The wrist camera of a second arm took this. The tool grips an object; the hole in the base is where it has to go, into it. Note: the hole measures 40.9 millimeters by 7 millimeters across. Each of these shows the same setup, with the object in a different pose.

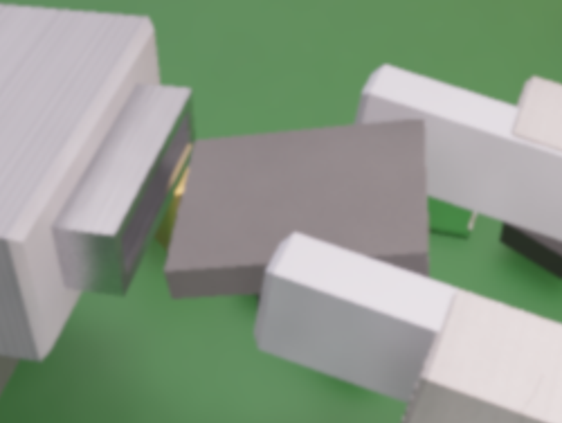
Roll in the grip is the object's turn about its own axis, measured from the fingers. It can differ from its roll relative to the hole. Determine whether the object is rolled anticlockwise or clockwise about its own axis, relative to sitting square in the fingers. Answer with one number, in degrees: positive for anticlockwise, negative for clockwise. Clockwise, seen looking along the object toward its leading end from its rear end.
2
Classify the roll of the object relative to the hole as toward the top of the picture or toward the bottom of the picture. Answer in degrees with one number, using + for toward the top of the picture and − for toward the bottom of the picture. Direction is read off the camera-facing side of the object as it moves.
0
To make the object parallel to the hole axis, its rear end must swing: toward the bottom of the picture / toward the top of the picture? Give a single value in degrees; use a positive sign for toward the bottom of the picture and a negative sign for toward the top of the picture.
11

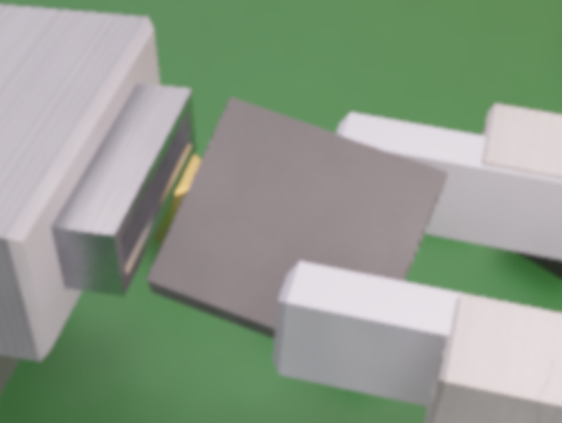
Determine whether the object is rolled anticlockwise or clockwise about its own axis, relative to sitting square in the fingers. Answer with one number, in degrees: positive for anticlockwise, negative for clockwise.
28
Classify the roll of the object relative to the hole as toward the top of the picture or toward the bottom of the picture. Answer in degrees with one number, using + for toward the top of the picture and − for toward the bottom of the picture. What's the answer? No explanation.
-27
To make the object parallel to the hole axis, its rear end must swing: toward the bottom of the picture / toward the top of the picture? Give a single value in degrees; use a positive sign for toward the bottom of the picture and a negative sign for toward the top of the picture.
-12

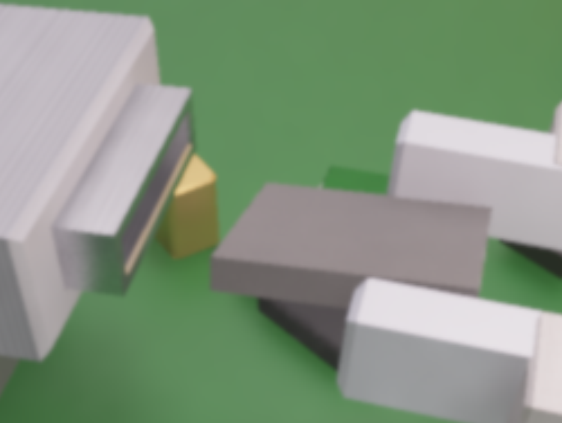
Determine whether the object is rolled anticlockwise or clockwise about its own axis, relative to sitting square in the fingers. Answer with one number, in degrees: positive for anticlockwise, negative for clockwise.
-17
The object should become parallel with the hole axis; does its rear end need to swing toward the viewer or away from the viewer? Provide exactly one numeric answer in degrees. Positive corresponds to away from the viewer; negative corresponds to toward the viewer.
0
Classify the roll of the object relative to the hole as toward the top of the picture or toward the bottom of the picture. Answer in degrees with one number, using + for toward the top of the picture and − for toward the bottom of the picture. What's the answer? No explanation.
17
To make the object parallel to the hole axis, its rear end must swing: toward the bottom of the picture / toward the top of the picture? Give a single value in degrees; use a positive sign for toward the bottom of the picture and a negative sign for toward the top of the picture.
1

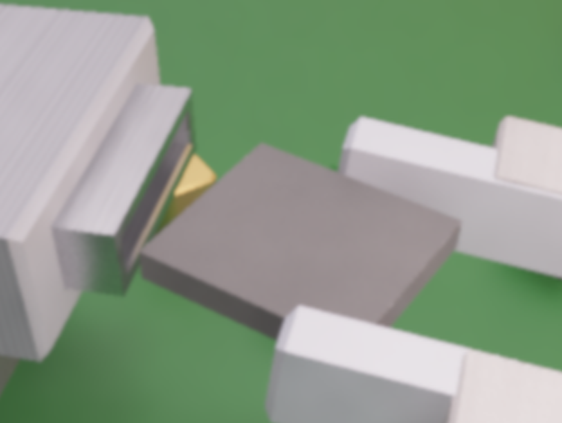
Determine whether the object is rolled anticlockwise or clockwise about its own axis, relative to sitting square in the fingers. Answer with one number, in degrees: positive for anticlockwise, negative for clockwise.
0
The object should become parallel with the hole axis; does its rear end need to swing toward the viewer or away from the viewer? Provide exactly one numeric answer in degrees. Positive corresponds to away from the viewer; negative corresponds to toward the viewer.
14
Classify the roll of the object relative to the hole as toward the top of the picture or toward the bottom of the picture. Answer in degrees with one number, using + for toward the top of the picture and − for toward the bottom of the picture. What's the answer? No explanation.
0
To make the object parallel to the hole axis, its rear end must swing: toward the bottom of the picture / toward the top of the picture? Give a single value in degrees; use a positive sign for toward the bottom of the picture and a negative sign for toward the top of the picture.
-14

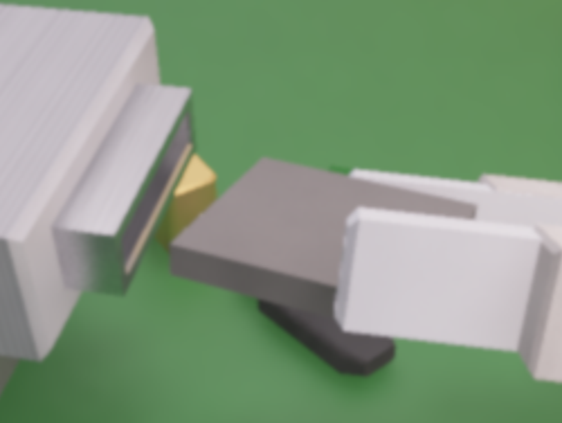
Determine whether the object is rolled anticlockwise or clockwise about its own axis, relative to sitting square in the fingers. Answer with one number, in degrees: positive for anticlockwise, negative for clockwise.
19
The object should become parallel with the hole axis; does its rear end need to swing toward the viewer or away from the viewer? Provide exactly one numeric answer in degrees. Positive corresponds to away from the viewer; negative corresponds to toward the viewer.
8
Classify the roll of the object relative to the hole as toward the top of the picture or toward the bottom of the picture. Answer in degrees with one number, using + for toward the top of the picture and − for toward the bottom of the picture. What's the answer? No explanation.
10
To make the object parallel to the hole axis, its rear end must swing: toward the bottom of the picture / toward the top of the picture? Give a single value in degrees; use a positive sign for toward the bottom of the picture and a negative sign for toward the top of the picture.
-6
